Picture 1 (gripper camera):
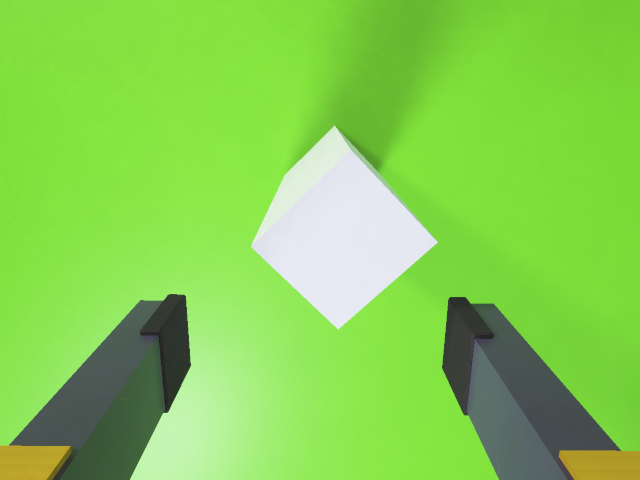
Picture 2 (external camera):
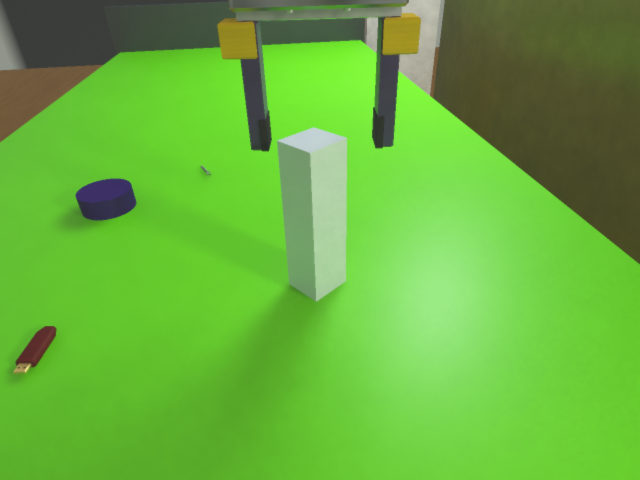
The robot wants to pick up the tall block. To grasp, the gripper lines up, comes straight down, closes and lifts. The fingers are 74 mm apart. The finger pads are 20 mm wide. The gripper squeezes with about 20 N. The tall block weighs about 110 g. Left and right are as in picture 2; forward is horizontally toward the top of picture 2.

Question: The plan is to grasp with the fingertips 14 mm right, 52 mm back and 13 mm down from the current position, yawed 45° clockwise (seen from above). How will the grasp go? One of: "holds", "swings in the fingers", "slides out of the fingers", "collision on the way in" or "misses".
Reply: collision on the way in
